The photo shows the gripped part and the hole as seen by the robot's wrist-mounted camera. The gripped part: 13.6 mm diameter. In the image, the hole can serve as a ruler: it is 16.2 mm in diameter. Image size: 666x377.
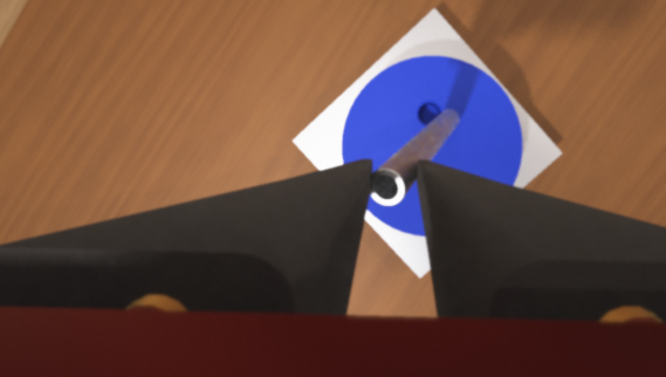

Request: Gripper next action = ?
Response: Swing the gripped part's back end 17° to the right and 13° toward the top of the picture, pivoting on its leading end. Move the gripped part 12.3 mm to the left and 4.5 mm toward the top of the picture. Then push it straight in.
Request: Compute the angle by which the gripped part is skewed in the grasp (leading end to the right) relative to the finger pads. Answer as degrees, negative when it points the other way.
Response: 17
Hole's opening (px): [429, 113]
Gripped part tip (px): [449, 118]
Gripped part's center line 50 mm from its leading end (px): [435, 134]
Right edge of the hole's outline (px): [441, 113]
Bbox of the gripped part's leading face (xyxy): [439, 109, 459, 128]
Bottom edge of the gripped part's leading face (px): [449, 128]
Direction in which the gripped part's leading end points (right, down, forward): [0.31, -0.30, 0.90]
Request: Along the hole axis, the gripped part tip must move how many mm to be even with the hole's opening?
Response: Can't tell exactly when looking along the axis: about 6 to 33 mm. A look from the side would help.
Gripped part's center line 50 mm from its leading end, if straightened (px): [463, 113]
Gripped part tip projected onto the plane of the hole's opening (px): [447, 119]
